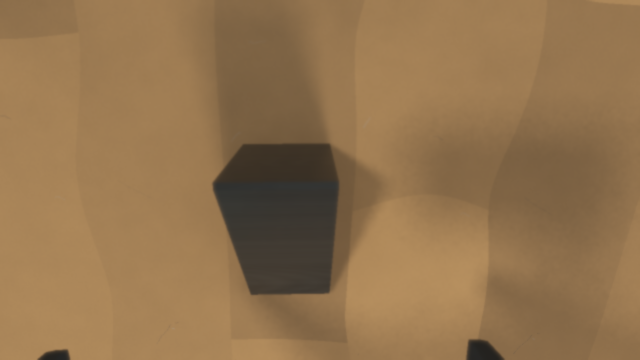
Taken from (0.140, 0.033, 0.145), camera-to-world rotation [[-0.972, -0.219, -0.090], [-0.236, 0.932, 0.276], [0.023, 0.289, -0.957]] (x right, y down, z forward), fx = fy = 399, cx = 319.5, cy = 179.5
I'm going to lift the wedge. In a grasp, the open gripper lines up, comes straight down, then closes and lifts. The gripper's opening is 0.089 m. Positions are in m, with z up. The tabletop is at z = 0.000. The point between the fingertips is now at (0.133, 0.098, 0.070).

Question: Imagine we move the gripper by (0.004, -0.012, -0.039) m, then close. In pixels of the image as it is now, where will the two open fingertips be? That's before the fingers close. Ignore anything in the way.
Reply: (133, 238) and (421, 233)

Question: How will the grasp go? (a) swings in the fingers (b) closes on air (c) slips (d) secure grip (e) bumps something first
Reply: d
